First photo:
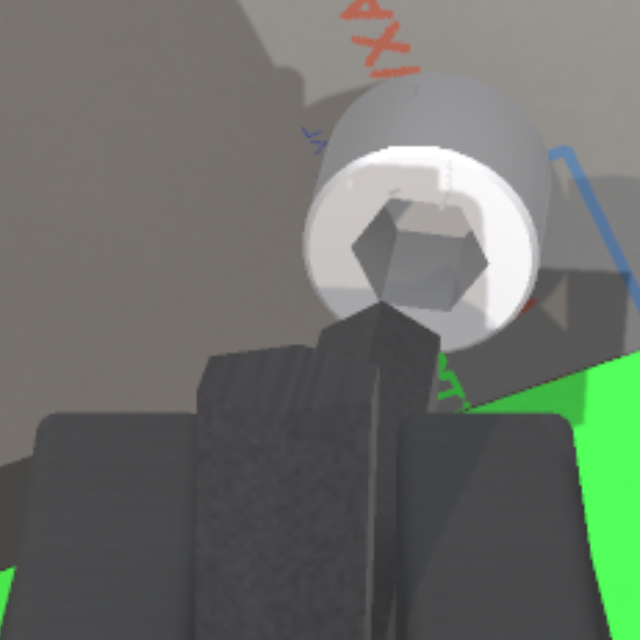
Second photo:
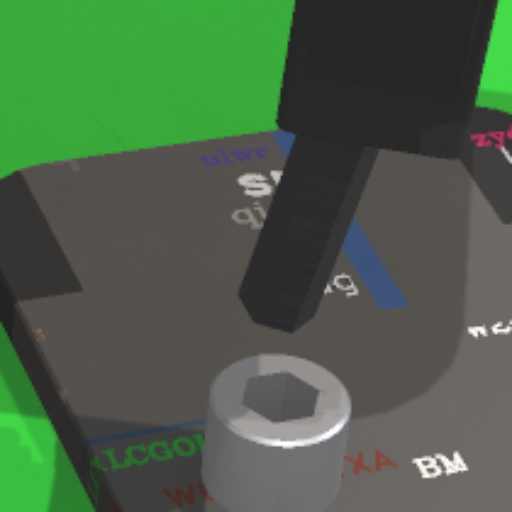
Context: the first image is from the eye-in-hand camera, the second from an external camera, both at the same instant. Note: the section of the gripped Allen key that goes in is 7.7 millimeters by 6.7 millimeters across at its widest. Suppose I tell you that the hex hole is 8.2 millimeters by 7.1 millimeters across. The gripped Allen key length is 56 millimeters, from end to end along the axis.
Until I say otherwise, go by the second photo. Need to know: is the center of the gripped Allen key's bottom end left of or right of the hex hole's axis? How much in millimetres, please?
2 mm left
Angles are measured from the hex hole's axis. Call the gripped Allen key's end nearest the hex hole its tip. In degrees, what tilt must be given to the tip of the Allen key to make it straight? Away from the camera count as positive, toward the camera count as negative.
-2°
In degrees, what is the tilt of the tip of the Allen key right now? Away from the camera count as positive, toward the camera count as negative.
+2°
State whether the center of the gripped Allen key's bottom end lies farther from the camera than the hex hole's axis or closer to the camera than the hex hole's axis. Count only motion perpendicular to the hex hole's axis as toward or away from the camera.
farther
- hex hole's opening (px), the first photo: (419, 255)
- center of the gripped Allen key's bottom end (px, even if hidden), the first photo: (380, 362)
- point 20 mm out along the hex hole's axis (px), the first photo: (379, 435)
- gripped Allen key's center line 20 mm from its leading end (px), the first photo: (349, 496)
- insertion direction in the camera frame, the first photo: [0.14, -0.56, 0.82]
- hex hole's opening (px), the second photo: (280, 397)
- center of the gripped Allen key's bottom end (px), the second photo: (274, 308)
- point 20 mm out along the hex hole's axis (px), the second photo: (300, 233)
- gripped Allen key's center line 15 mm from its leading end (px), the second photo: (318, 192)
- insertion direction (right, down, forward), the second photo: [-0.12, 0.73, 0.67]
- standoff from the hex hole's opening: 10 mm
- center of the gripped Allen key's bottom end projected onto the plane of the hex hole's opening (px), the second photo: (265, 387)
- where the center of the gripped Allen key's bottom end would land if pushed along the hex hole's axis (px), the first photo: (399, 277)
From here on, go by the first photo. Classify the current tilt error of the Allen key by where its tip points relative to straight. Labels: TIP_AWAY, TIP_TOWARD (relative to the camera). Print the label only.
TIP_AWAY
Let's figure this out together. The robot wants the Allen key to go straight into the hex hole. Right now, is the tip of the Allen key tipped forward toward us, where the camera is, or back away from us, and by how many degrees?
Back away from us, 11 degrees.
